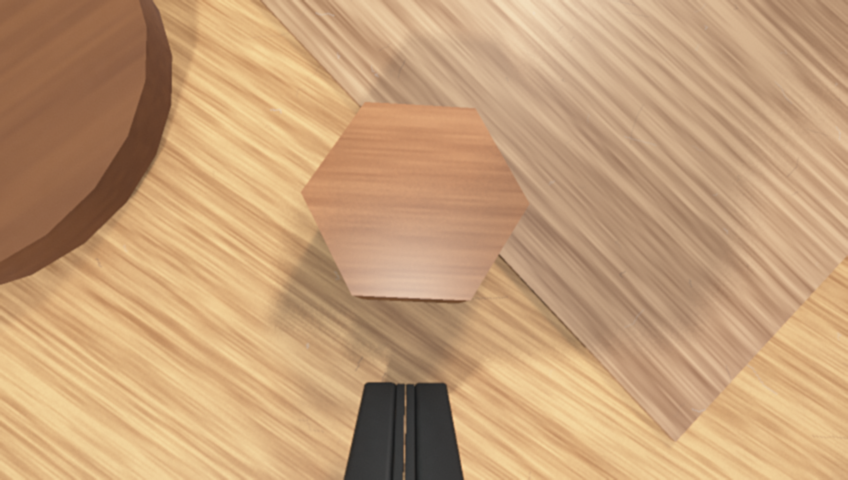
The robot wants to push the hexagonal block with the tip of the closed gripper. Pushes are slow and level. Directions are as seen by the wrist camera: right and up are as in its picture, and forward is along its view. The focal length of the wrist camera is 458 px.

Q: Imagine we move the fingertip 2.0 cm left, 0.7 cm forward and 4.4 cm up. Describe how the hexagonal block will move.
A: It slides, and turns clockwise by about 35° (seen from above).

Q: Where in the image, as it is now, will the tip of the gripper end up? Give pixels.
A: (330, 234)

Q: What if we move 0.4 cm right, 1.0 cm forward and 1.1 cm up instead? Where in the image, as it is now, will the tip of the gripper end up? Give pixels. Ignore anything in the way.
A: (421, 356)
